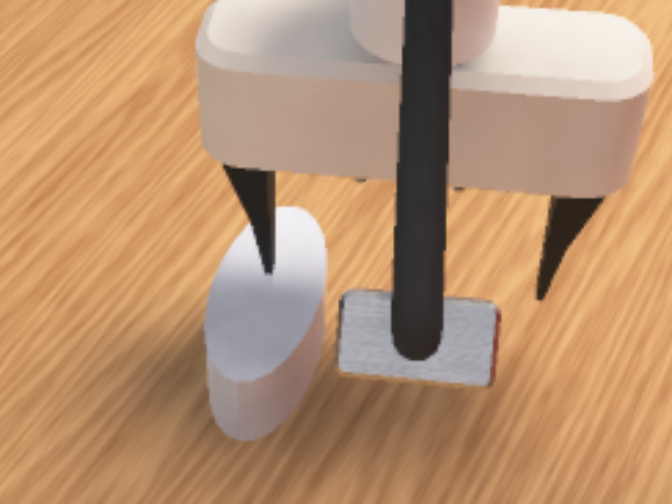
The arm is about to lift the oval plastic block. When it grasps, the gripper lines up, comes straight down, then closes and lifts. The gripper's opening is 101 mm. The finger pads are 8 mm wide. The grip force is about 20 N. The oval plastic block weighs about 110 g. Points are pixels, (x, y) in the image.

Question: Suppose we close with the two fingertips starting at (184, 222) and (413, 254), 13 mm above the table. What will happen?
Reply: A finger catches its edge, and pushes it aside.
